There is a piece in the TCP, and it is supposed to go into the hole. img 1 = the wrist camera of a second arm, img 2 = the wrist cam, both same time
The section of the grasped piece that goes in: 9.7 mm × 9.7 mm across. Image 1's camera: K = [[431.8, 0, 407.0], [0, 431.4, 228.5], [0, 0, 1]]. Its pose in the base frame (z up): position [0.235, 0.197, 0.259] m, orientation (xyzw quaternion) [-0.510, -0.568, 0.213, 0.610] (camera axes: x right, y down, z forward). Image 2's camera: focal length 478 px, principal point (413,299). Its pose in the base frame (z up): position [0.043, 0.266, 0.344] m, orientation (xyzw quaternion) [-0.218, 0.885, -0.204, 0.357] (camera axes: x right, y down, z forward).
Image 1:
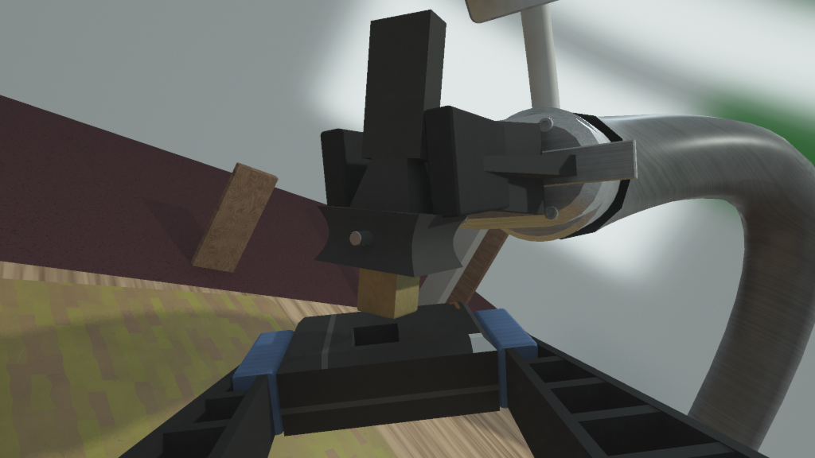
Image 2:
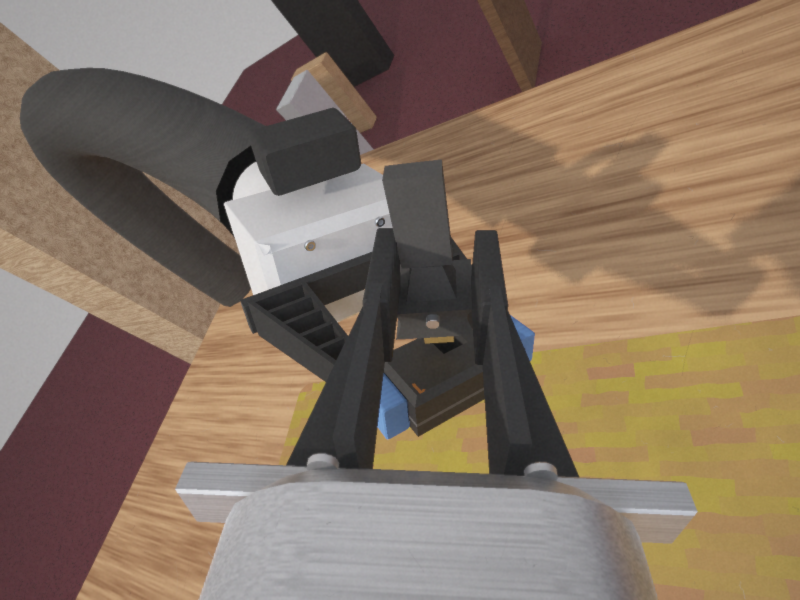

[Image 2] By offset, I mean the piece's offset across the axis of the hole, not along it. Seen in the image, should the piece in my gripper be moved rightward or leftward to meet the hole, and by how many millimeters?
Rightward, 2.5 mm
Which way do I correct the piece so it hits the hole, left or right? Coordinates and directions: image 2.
right
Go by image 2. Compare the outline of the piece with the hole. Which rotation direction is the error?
Clockwise
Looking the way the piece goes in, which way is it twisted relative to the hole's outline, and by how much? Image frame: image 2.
Clockwise, 35.9°
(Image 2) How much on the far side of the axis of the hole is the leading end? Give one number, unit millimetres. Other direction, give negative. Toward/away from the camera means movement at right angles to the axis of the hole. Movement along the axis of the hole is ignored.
-1.7
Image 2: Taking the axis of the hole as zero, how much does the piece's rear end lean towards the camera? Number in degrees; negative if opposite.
9.8
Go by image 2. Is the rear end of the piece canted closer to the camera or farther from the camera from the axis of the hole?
closer
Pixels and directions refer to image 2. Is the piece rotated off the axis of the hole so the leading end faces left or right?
right
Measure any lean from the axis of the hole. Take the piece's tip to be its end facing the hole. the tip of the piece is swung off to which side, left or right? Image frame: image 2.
right
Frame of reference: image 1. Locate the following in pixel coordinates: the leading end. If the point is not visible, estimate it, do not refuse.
(387,311)
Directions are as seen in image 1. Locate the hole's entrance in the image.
(375,334)
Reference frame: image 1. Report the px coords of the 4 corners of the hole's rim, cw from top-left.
(353,327), (397,323), (400,341), (351,346)
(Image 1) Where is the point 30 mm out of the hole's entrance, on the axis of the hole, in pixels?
(363,200)
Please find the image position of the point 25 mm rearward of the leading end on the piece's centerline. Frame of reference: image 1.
(395,198)
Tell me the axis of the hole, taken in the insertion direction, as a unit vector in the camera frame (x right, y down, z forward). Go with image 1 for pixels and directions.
[0.07, 0.98, 0.17]
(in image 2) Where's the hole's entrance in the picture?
(447,340)
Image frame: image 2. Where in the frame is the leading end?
(439,332)
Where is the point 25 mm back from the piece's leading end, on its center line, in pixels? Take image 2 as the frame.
(430,279)
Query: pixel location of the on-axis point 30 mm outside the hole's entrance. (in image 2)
(444,267)
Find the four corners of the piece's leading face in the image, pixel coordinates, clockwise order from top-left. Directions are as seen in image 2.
(426,322), (452,321), (453,341), (425,343)
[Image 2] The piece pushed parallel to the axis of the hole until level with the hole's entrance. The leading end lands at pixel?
(440,343)
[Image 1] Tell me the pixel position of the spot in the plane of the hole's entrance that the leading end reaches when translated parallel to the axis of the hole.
(389,332)
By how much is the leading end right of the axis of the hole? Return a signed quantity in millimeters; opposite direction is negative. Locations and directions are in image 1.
3.1
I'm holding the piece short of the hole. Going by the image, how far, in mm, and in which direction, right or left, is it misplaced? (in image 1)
3.1 mm, right
